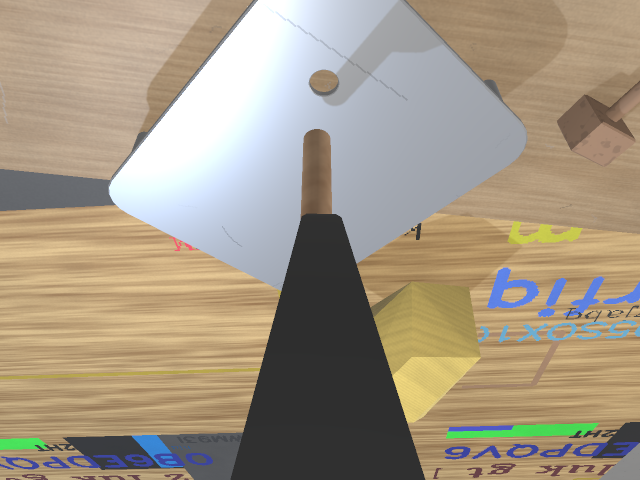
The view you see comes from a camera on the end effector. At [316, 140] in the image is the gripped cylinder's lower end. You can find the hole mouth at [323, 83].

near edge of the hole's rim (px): [324, 70]
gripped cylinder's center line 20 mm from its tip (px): [316, 207]
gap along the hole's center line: 9.2 mm
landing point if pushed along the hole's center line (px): [317, 114]
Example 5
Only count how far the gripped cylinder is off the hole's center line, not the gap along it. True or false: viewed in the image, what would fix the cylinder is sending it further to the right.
True
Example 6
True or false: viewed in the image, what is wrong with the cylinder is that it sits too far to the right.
False
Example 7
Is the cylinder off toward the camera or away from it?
away
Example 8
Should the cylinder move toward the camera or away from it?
toward
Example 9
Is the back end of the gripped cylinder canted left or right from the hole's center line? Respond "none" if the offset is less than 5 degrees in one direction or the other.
none
